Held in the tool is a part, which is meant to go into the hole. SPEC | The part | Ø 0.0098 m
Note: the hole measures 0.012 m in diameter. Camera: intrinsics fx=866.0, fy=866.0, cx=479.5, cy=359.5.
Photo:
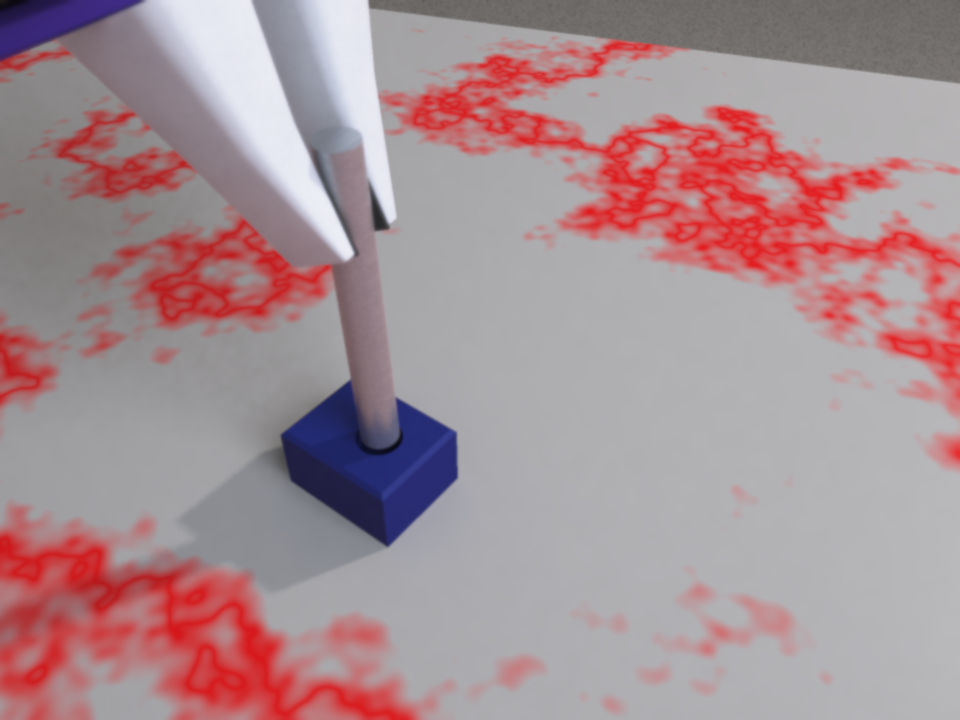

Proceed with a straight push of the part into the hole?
Yes. It's lined up and straight, so slide it straight in.
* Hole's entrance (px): x=379, y=437
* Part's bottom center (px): x=380, y=433
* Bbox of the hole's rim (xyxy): [355, 420, 403, 455]
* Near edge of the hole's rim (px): x=381, y=455
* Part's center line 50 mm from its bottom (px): x=357, y=278
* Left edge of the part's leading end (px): x=360, y=436
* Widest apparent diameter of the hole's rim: 48 px
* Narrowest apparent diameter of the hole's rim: 35 px
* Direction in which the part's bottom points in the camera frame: [0.02, 0.72, 0.70]
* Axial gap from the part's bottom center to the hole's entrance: 1.4 mm
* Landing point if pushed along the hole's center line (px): x=380, y=437
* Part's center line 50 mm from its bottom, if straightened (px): x=362, y=274
